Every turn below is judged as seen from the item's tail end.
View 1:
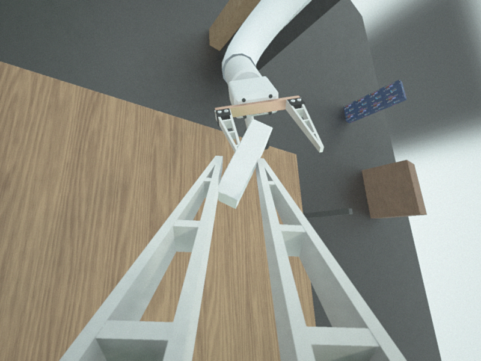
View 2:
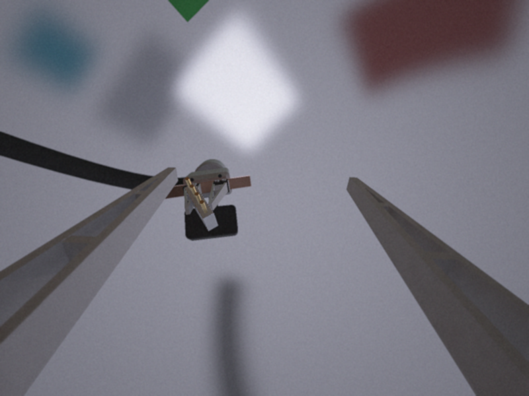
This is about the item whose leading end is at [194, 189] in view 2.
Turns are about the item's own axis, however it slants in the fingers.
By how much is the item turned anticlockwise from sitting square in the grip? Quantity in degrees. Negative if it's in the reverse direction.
-23
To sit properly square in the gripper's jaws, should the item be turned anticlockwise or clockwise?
anticlockwise
